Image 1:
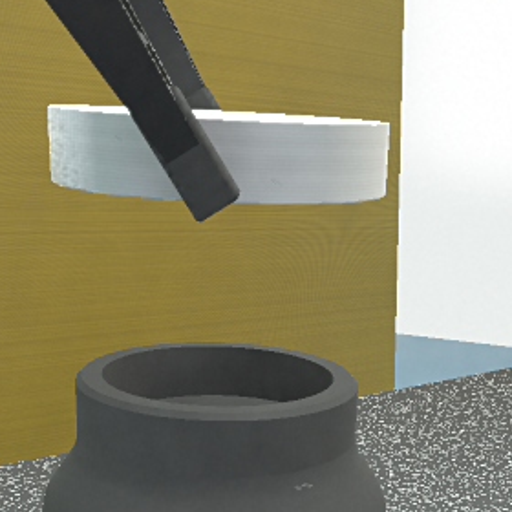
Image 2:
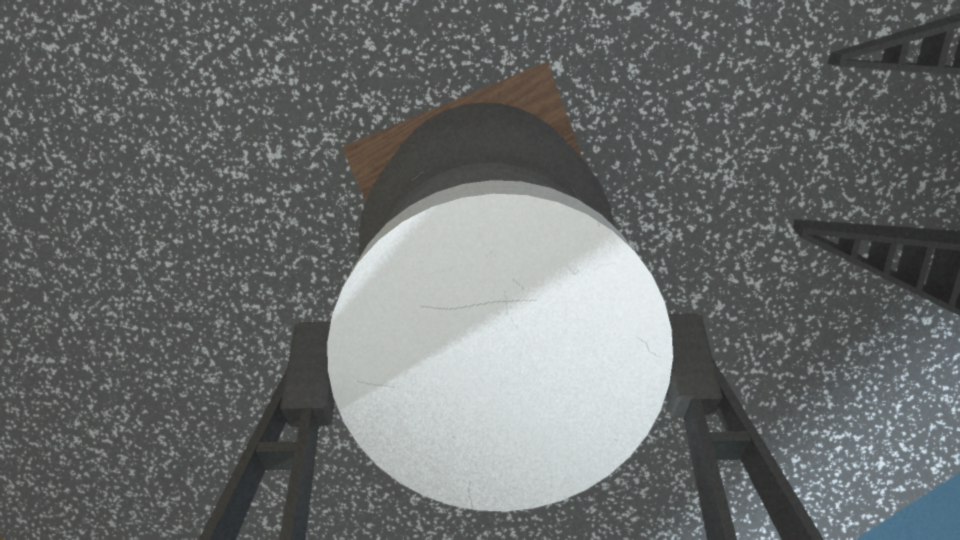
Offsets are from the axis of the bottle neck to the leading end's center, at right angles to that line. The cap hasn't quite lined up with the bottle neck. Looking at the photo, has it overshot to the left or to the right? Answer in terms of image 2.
It has overshot to the right.
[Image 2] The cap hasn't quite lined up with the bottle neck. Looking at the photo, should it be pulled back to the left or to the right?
It should be pulled back to the left.
